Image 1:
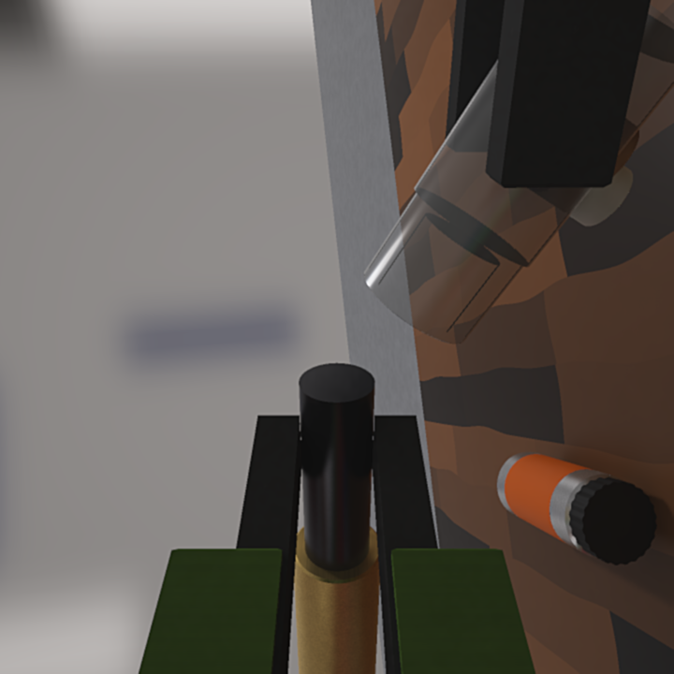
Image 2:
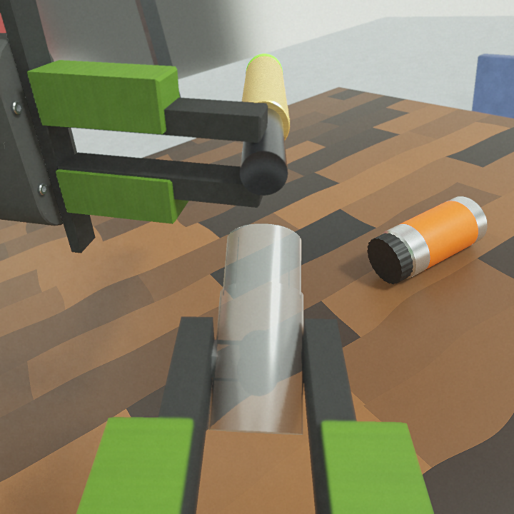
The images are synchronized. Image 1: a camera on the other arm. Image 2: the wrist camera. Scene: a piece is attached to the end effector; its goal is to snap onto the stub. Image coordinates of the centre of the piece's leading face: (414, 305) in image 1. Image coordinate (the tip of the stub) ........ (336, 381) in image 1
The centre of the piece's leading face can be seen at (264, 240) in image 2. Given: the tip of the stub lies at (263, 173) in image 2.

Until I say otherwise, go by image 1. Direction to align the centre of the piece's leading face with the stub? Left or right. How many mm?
Left, 16.8 mm

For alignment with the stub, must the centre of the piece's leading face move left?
Yes

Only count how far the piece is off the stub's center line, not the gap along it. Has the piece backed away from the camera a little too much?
Yes

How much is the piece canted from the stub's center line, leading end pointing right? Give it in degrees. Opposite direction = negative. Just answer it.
-30.7
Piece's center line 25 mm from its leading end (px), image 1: (485, 206)
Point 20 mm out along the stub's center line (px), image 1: (336, 301)
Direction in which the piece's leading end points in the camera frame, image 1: [-0.51, 0.76, 0.41]
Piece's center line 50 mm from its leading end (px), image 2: (257, 387)
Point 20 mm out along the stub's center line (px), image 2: (263, 199)
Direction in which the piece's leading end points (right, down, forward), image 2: [0.05, -0.92, 0.40]
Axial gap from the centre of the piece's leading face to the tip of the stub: 18.9 mm
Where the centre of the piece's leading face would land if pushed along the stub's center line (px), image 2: (264, 213)
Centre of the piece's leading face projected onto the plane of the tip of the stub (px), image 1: (409, 380)

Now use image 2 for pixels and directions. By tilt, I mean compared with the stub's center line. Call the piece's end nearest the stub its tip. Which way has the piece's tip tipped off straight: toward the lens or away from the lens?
Toward the lens, by 30.6°.

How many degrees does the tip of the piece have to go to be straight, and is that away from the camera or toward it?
30.6°, away from the camera
